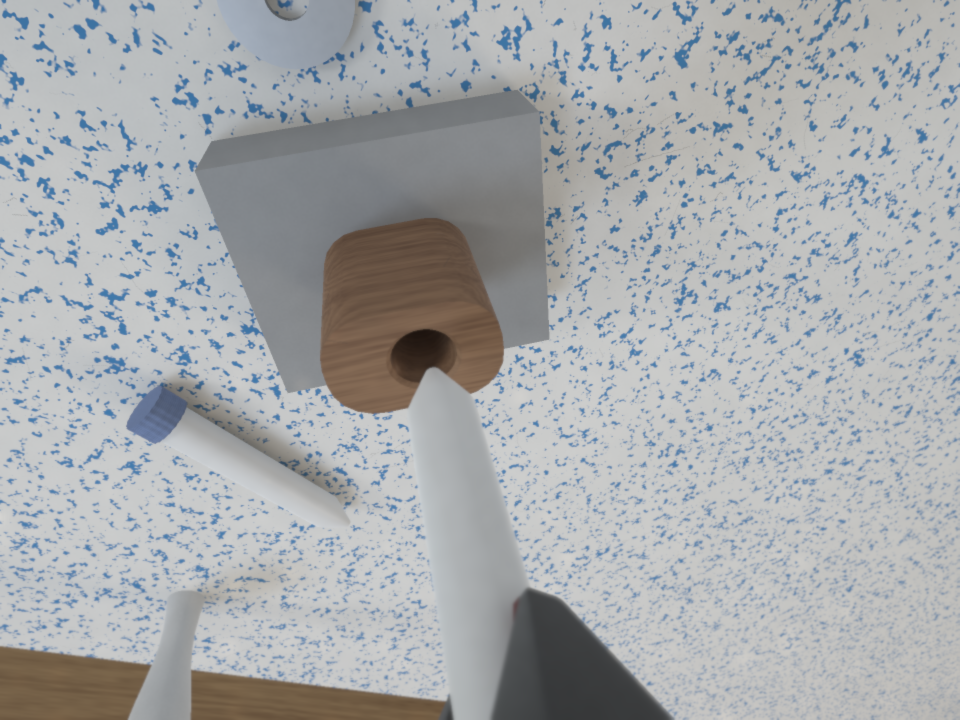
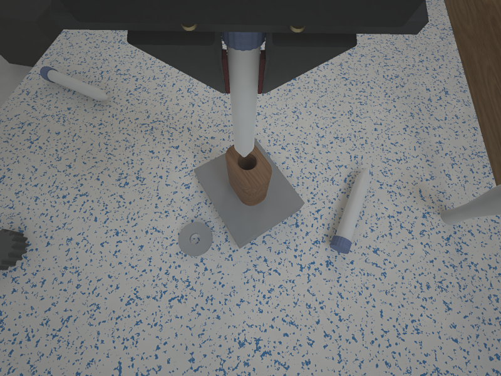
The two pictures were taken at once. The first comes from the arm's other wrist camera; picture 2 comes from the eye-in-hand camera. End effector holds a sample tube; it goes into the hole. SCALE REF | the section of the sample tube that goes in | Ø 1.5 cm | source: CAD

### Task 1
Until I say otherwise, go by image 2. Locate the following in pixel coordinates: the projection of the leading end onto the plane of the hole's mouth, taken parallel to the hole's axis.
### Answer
(244, 160)

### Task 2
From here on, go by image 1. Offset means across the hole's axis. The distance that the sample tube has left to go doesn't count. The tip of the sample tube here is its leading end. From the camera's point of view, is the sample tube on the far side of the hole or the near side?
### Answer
The near side

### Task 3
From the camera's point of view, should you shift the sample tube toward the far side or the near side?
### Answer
The far side

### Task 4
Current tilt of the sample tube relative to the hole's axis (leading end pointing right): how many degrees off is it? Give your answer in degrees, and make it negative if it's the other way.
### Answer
-1

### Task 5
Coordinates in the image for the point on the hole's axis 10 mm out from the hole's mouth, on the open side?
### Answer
(429, 385)

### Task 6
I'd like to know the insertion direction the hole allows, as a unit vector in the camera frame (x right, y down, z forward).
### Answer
[-0.19, -0.60, 0.78]

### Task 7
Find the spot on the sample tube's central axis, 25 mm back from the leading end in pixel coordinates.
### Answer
(450, 451)

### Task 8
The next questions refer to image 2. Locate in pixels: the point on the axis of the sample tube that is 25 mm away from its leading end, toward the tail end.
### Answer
(244, 135)

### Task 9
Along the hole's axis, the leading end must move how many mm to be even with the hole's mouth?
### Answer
8.8 mm

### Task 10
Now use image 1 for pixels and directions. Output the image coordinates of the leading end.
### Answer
(433, 373)

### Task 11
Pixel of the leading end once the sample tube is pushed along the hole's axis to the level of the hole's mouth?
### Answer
(428, 351)

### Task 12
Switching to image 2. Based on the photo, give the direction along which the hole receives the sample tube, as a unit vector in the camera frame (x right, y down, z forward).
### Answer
[-0.02, 0.39, 0.92]

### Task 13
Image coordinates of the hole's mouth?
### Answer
(247, 160)

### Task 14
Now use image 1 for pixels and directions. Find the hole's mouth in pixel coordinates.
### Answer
(424, 359)

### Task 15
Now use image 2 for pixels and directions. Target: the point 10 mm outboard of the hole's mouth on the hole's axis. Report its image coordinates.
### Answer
(247, 154)

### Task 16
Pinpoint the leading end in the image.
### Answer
(244, 155)

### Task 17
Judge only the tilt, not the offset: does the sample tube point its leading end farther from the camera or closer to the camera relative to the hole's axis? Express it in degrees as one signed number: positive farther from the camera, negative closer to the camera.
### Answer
-1

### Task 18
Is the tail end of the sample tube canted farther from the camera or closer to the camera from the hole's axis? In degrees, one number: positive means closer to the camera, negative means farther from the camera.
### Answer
-1

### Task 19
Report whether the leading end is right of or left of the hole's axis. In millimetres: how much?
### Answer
2.5 mm left

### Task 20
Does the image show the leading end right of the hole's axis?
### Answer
no
